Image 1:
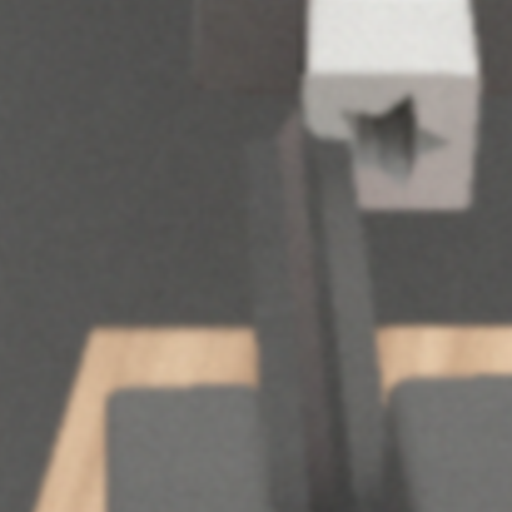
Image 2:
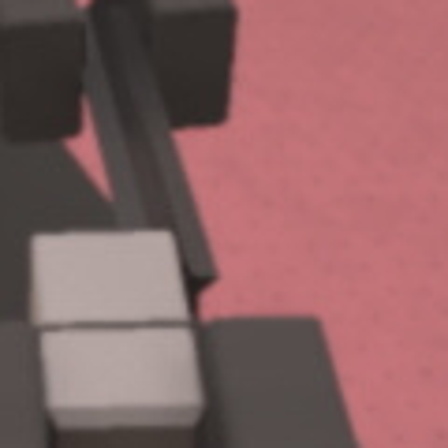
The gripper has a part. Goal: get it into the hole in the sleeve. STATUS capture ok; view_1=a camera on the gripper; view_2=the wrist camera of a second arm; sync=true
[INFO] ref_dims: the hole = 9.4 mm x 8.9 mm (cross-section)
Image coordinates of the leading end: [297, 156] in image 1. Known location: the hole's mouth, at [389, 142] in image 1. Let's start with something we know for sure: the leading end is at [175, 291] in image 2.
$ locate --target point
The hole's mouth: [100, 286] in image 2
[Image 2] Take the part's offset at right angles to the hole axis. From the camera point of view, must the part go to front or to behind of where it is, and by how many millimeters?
To front, 2 mm
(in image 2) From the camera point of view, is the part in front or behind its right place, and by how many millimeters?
Behind, 2 mm
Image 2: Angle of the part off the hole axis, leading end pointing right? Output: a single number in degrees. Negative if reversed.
4
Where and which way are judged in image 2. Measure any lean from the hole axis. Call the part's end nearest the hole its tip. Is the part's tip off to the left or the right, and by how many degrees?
The right, 4°
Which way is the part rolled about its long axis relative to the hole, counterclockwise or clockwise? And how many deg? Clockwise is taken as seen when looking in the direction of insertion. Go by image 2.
19 deg counterclockwise
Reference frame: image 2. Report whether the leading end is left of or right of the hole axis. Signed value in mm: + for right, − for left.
7
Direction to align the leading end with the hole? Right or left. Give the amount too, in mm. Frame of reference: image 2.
7 mm left
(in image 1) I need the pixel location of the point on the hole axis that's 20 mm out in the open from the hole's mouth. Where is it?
[396, 290]
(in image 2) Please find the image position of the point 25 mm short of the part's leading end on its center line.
[133, 145]
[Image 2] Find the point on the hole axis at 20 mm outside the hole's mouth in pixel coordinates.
[85, 165]
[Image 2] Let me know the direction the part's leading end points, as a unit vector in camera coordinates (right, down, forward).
[0.05, 0.63, -0.78]
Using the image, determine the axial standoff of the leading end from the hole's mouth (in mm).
0
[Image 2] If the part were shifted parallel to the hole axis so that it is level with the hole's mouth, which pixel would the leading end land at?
[176, 294]
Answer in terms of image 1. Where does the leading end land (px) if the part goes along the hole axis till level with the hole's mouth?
[297, 153]
